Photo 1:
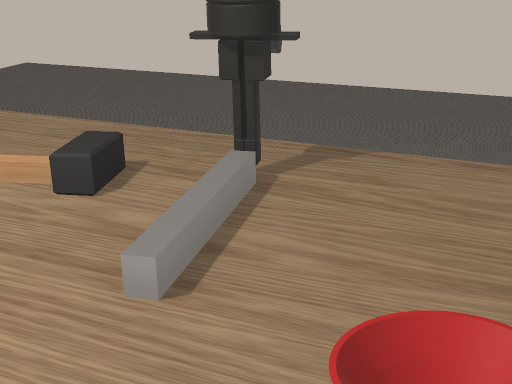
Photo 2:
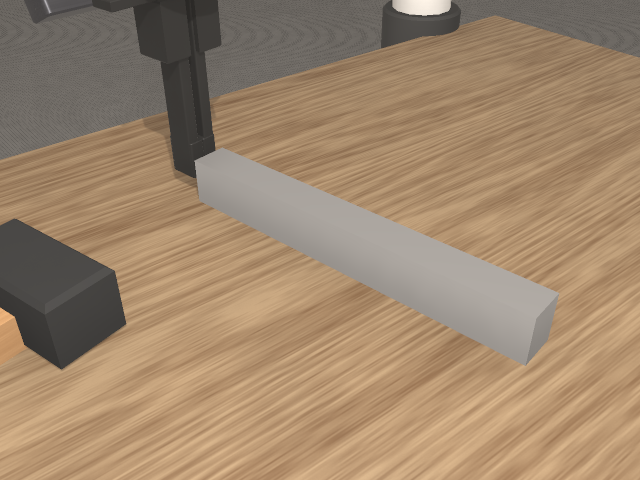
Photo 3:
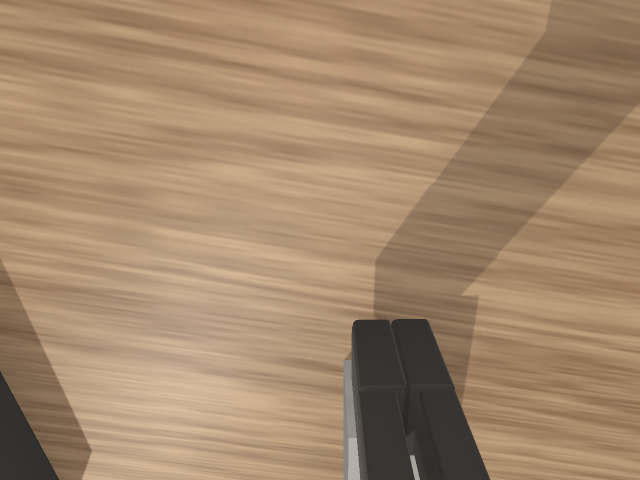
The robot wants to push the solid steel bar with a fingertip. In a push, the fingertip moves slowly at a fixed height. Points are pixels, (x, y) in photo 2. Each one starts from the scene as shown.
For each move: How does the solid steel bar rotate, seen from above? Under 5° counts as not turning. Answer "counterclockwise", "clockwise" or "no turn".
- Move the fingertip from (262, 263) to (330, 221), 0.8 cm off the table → clockwise
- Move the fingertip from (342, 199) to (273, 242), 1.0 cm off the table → counterclockwise
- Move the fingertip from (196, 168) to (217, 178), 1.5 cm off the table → no turn
